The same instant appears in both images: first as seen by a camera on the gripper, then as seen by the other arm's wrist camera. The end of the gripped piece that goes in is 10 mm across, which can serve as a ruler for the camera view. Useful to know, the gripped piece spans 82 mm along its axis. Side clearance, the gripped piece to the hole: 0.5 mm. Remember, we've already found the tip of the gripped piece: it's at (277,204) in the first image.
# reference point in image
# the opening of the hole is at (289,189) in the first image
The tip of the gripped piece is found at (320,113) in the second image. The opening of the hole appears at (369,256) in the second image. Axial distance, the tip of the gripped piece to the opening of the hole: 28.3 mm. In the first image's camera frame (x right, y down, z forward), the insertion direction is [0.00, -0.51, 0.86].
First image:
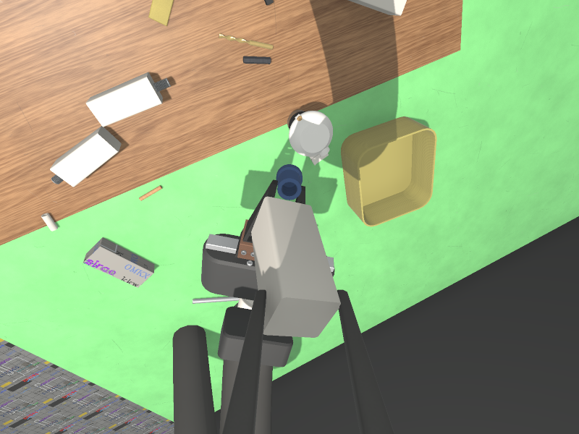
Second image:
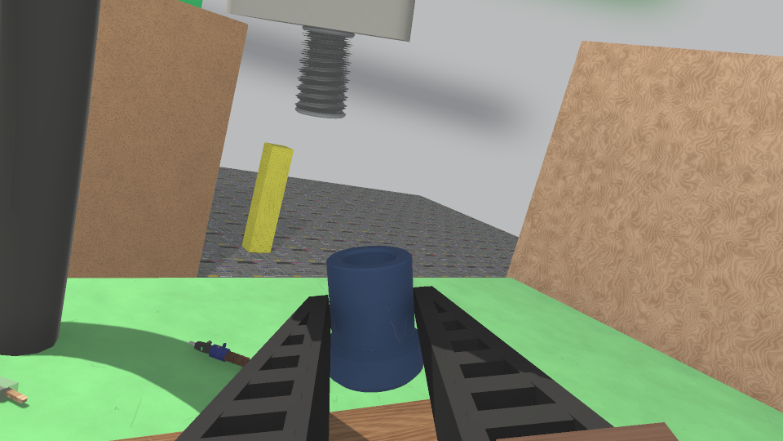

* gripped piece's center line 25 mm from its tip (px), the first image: (283,231)
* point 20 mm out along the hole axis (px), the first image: (289,202)
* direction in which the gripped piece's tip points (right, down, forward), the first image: [-0.15, -0.63, 0.76]
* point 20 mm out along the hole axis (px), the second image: (363,156)
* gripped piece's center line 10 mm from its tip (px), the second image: (325,60)
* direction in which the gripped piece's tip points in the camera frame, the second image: [-0.14, 0.94, 0.31]
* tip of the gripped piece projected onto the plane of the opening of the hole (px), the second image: (330,256)
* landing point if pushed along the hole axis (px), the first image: (279,185)

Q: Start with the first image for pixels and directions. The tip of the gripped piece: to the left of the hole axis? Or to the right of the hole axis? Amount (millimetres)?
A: left, 7.4 mm

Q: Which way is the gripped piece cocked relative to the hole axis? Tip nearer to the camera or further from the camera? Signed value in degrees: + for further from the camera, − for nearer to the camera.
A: -8.8

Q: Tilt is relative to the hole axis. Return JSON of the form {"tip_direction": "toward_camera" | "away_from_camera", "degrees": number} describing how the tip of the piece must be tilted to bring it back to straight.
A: {"tip_direction": "away_from_camera", "degrees": 8.8}

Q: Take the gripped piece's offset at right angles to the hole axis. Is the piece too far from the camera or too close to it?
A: Too close to the camera, by 3.0 mm.

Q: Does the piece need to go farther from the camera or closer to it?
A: Farther from the camera, by 3.0 mm.

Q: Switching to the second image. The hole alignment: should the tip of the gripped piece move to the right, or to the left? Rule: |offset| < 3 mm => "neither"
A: right
